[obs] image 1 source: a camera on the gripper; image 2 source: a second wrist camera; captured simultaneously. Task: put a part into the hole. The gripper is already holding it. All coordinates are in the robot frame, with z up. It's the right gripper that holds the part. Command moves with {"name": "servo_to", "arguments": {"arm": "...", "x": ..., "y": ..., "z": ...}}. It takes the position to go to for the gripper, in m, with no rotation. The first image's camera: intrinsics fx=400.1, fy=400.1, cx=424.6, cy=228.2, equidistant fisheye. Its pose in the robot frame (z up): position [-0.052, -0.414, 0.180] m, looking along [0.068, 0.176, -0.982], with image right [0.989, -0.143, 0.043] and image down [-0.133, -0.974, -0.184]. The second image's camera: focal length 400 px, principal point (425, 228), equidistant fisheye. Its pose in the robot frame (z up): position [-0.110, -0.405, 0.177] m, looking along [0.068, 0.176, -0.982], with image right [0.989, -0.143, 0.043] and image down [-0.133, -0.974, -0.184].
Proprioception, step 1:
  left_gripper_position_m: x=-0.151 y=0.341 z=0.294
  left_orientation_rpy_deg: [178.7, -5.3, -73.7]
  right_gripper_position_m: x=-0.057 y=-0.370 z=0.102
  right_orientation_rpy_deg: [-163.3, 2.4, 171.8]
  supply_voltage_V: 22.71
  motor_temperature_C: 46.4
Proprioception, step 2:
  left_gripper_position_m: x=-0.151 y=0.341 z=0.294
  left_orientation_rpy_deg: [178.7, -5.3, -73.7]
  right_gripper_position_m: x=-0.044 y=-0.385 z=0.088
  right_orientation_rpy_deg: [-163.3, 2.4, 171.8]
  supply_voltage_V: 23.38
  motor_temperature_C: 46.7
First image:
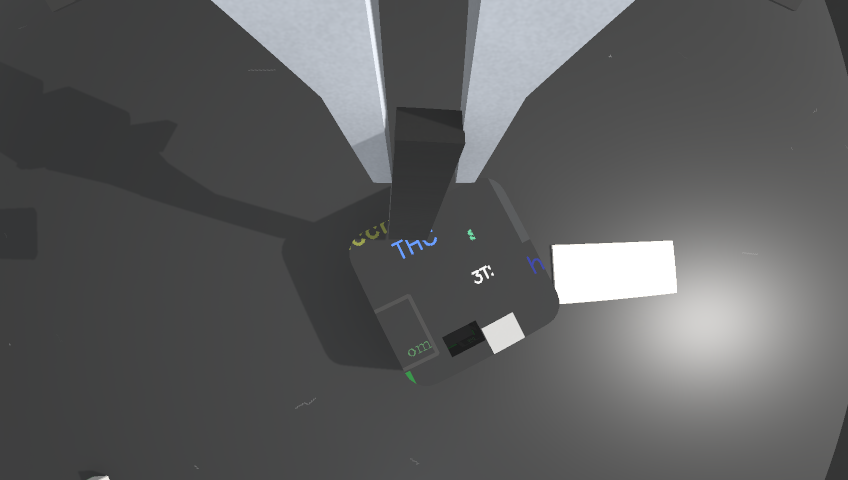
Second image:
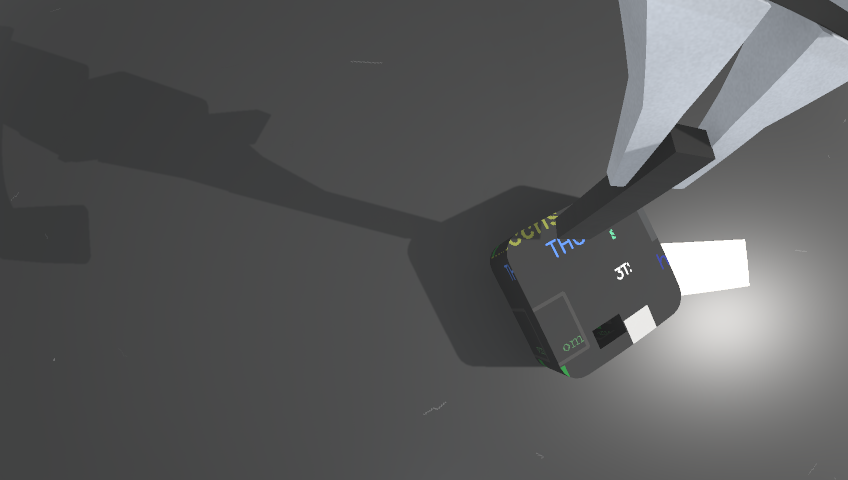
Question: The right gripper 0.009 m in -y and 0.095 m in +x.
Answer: {"name": "servo_to", "arguments": {"arm": "right", "x": 0.051, "y": -0.394, "z": 0.088}}
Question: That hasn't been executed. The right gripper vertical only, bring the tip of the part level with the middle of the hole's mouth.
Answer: {"name": "servo_to", "arguments": {"arm": "right", "x": -0.044, "y": -0.385, "z": 0.075}}
